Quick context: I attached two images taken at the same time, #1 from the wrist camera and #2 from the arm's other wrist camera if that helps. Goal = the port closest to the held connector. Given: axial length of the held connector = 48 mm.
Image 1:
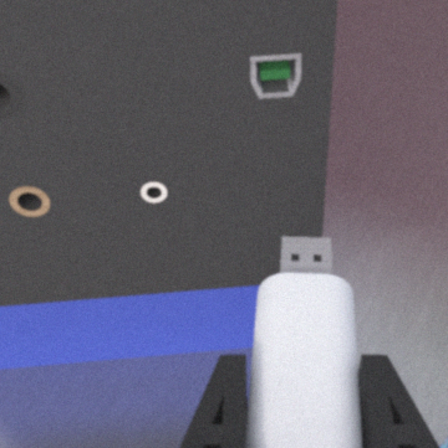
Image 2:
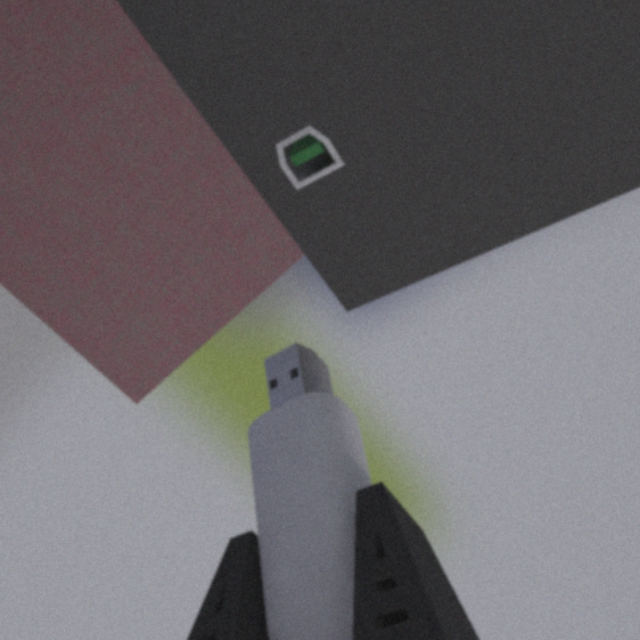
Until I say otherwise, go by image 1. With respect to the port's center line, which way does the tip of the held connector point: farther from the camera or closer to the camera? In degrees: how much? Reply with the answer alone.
farther, 8°
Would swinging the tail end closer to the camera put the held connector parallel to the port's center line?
no
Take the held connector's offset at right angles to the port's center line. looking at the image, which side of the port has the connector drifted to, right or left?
left
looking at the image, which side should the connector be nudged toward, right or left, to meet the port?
right
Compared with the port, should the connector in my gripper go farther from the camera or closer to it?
It should go farther from the camera.
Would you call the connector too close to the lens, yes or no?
Yes
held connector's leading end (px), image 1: (305, 253)
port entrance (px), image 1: (275, 76)
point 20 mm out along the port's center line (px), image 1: (286, 130)
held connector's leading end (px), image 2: (292, 363)
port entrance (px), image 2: (306, 156)
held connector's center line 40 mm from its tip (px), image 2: (331, 607)
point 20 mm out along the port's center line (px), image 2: (299, 219)
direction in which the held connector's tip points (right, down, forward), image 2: [-0.11, -0.80, 0.59]
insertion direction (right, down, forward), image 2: [0.08, -0.79, 0.60]
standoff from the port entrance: 55.8 mm
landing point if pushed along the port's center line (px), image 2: (313, 156)
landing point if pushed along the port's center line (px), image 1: (270, 74)
